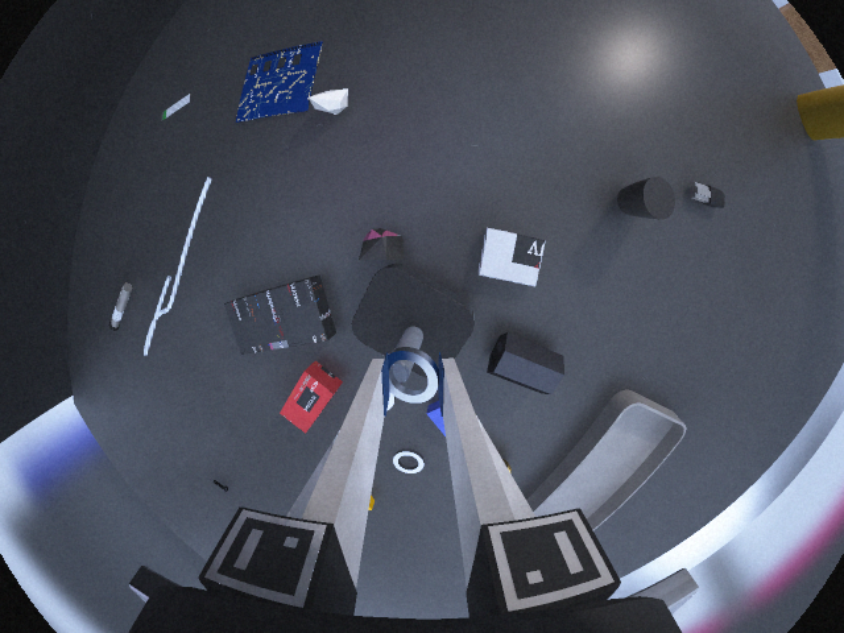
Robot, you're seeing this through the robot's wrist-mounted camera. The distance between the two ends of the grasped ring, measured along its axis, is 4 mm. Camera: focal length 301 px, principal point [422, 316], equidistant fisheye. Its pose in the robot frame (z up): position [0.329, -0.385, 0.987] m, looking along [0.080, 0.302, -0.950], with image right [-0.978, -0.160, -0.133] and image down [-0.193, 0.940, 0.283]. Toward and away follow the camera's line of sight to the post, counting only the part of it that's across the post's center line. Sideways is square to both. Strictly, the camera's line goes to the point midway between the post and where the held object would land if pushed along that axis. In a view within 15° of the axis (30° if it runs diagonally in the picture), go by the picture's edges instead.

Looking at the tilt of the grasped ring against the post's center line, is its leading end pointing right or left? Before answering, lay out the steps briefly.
Leading end at [411, 373]
10 mm back along its center line: [402, 385]
If it were straight, that would be at [407, 384]
The difference has a component of 3.6 px left
At about 2.46 px/mm, that's 3.6 / 2.46 = 1.5 mm
Its rear end leans asin(1.5 / 10) = 9° that way, so its leading end points right
So: right
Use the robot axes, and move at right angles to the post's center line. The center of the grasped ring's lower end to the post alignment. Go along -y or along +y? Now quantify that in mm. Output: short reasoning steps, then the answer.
Move right ≈ -6.3 mm, along [-0.98, 0.21, 0.00]
Move farther from the camera ≈ 4.7 mm, along [0.21, 0.98, 0.00]
y: -6.3 × 0.21 + 4.7 × 0.98 = 3.3 mm
So: 3.3 mm +y
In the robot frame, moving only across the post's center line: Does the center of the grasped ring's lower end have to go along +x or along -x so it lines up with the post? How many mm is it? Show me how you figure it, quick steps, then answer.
Move right ≈ -6.3 mm, along [-0.98, 0.21, 0.00]
Move farther from the camera ≈ 4.7 mm, along [0.21, 0.98, 0.00]
x: -6.3 × -0.98 + 4.7 × 0.21 = 7.2 mm
So: 7.2 mm +x
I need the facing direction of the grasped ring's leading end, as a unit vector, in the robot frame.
[-0.18, -0.12, -0.98]
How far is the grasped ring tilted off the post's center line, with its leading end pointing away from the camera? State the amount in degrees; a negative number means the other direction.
-9
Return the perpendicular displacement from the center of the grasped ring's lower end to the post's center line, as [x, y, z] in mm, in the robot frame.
[7.2, 3.4, 0.0]
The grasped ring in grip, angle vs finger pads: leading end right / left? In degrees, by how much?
Hard to tell from this view: probably between 1° right and 35° right. A closer look or another angle would help.
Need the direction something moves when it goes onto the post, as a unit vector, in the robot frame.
[0.00, 0.00, -1.00]
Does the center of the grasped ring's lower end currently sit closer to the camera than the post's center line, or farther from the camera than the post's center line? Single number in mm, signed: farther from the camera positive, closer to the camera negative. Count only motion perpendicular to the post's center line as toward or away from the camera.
-4.7
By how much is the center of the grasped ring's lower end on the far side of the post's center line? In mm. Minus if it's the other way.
-4.7
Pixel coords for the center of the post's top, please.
[396, 373]
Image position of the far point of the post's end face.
[392, 382]
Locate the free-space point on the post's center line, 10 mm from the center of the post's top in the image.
[391, 384]
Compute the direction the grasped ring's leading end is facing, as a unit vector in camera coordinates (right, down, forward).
[0.32, -0.36, 0.88]
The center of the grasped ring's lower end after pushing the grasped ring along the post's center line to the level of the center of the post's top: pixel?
[412, 370]
